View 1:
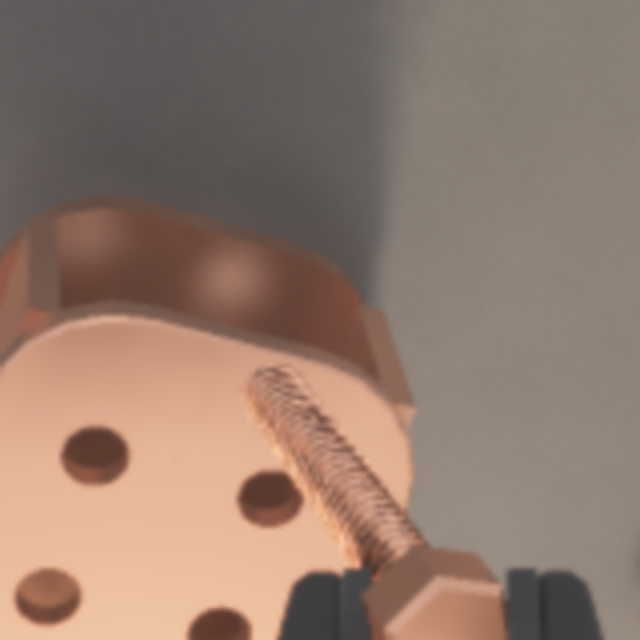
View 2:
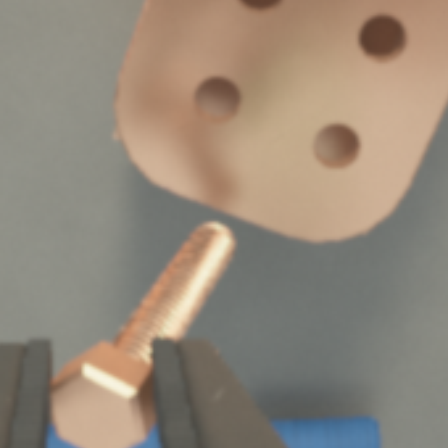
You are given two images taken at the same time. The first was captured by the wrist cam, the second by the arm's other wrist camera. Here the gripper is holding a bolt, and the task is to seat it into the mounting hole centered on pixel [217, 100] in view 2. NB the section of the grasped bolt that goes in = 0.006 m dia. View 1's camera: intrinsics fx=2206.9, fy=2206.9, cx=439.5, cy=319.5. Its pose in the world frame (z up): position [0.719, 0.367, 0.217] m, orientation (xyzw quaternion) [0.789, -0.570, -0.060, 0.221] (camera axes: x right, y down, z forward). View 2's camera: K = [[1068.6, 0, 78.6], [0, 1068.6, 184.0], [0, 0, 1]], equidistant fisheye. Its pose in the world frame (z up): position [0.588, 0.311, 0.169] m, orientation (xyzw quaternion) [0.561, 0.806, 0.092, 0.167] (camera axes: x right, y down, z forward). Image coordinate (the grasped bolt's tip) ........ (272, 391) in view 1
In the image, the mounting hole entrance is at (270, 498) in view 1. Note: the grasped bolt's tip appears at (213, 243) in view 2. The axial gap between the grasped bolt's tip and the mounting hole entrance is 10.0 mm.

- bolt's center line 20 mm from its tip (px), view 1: (345, 492)
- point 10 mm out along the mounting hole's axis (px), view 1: (280, 551)
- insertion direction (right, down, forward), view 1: [-0.16, -0.42, 0.89]
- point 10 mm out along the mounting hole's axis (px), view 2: (213, 120)
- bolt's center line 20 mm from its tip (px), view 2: (168, 310)
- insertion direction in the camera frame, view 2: [0.17, -0.34, 0.93]
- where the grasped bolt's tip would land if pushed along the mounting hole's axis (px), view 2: (217, 215)
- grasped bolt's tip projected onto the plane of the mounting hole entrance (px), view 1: (262, 343)
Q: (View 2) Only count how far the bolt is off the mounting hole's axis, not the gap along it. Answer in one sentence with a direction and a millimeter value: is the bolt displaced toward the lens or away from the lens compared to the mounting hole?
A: It is displaced 16.5 mm away from the lens.
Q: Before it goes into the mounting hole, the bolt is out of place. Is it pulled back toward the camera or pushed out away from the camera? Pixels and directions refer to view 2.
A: Pushed out
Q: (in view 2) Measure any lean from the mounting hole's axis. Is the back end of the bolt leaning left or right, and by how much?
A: Left, 12°
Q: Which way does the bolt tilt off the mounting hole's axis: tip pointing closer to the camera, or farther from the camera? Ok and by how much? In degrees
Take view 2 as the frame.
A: 2° closer
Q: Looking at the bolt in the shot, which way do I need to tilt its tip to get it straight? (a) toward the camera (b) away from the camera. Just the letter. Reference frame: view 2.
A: b
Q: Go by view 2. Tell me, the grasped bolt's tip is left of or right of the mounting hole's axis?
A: right
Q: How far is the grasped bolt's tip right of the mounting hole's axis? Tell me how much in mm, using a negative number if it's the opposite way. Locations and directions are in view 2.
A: 2.2
